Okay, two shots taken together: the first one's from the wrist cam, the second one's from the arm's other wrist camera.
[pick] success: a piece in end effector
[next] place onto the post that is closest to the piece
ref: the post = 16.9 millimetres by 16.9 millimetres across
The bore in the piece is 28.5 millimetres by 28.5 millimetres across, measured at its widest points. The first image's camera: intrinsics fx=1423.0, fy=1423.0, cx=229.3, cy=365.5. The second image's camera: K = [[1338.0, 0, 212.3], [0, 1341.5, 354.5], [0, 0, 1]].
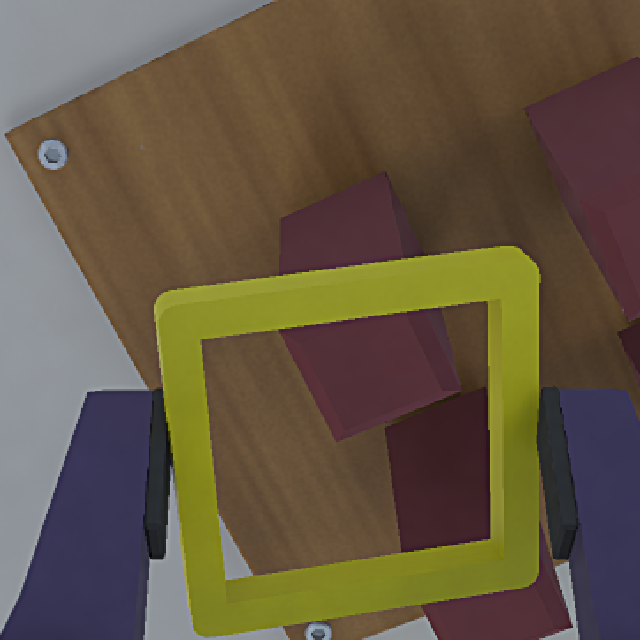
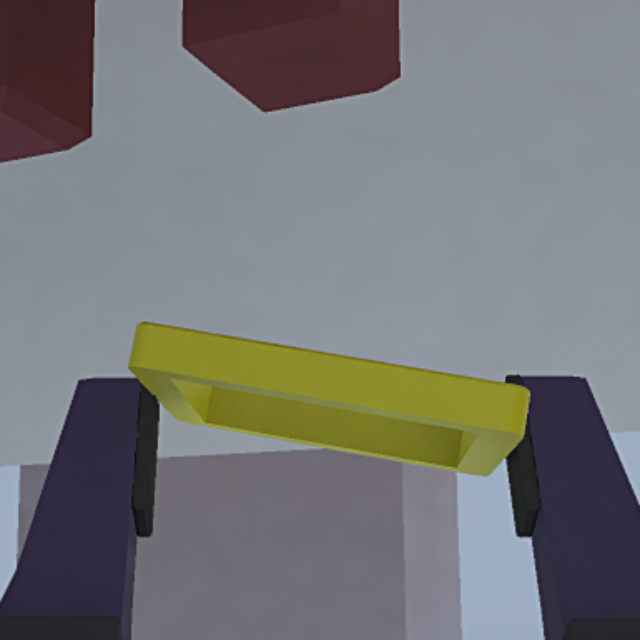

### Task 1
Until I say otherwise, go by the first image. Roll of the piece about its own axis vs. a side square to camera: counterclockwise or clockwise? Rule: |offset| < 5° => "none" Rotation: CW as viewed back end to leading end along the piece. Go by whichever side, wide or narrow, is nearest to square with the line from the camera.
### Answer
Clockwise
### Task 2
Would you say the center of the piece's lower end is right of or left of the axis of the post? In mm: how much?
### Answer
3.1 mm left
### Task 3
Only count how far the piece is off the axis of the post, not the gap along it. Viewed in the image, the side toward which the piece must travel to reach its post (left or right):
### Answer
Right
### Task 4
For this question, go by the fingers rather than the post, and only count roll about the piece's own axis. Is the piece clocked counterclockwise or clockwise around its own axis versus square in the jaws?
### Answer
Counterclockwise
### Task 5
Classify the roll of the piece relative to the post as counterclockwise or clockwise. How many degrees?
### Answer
21° clockwise
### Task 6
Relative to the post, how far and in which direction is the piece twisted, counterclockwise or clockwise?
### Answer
It's twisted 21° clockwise.
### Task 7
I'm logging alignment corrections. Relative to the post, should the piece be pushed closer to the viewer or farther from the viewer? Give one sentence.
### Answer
It should be pushed farther from the viewer.
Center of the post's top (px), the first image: [371, 367]
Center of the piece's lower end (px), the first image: [350, 436]
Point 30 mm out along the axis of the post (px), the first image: [387, 490]
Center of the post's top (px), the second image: [294, 80]
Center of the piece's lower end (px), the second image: [333, 386]
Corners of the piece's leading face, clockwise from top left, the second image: [133, 318], [533, 386], [493, 440], [184, 385]
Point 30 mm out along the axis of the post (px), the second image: [296, 369]
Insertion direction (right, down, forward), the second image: [0.00, -0.98, 0.20]
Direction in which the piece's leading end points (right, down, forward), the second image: [0.19, -0.97, 0.17]
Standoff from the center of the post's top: 30.5 mm
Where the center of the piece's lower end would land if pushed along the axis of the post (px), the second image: [329, 104]
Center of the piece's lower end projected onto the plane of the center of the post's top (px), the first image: [340, 318]
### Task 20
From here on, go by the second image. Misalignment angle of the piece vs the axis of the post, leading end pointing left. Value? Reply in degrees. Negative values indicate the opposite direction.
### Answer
-11
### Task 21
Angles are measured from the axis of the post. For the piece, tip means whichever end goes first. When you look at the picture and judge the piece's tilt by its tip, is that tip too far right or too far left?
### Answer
The tip is too far right.
